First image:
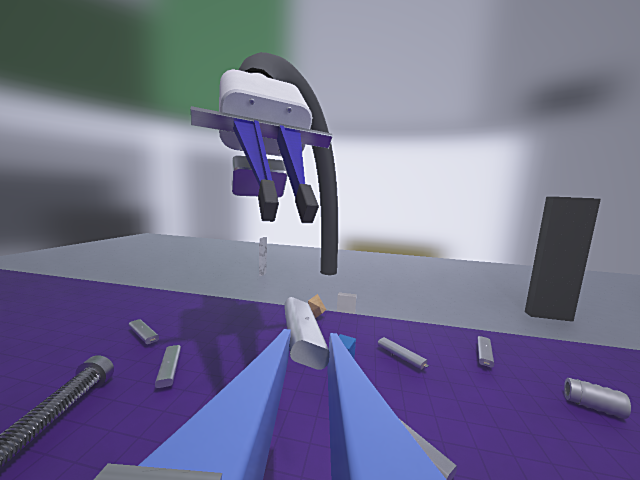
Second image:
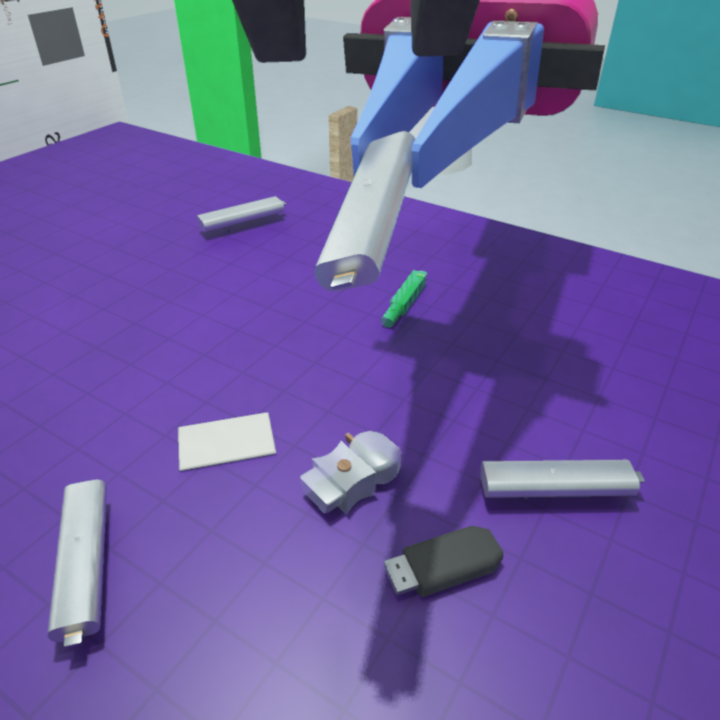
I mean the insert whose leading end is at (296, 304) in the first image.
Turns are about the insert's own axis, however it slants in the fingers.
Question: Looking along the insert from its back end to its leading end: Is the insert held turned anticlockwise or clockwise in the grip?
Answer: clockwise

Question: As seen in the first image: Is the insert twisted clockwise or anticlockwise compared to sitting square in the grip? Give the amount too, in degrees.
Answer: clockwise, 19°

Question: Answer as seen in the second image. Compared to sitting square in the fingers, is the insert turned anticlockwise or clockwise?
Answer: anticlockwise

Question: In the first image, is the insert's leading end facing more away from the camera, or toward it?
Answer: away

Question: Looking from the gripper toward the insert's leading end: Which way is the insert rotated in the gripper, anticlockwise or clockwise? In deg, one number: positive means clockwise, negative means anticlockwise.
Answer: 19
